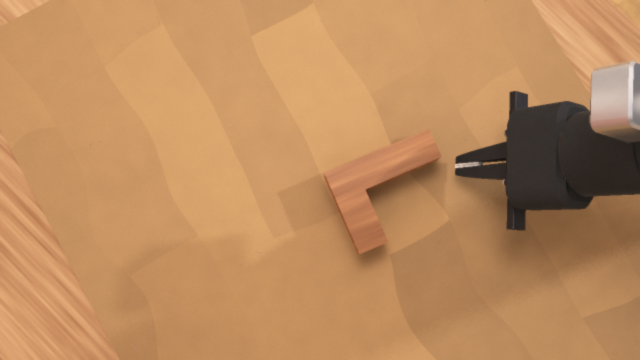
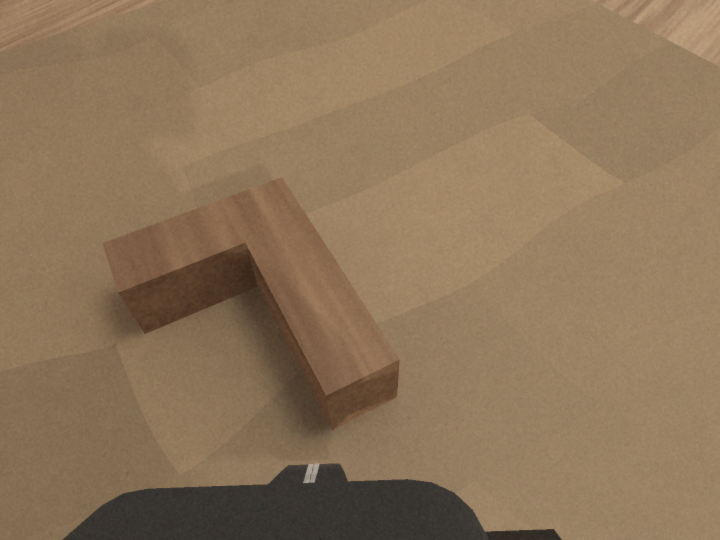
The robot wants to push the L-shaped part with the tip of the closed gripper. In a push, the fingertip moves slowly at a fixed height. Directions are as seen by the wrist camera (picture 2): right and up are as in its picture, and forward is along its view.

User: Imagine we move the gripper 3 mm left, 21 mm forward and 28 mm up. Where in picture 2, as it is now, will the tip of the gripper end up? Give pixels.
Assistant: (311, 358)

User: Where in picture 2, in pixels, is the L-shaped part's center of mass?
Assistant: (263, 283)

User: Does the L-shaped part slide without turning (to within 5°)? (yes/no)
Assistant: no
